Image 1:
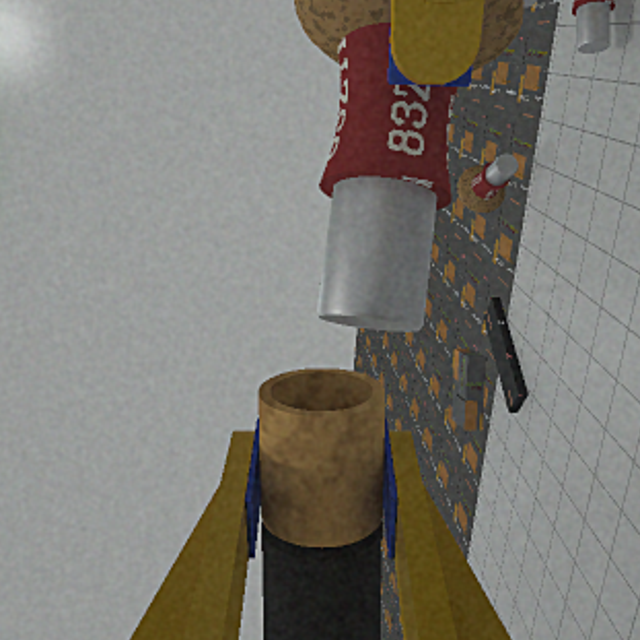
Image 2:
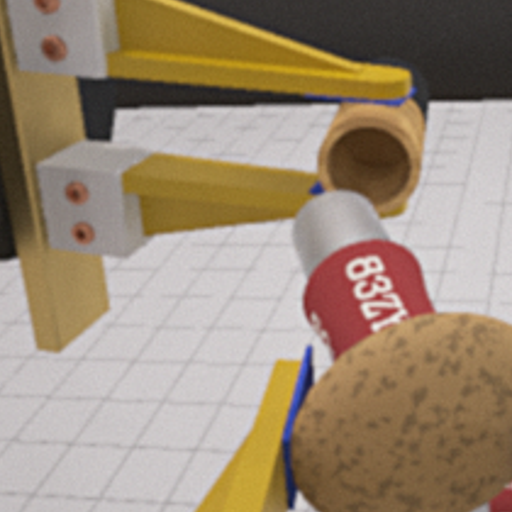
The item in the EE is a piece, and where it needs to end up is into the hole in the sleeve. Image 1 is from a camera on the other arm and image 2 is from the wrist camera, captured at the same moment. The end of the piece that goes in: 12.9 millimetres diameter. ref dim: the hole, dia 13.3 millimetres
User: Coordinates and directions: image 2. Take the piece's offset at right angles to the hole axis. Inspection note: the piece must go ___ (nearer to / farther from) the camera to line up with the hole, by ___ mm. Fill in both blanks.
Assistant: Nearer to, 6.6 mm
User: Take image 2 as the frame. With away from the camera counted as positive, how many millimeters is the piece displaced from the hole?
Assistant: 6.6 mm
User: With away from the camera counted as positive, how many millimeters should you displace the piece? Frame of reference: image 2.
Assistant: -6.6 mm
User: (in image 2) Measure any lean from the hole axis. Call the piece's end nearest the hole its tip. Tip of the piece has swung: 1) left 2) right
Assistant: 1
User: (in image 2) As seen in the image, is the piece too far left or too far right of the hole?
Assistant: Too far left
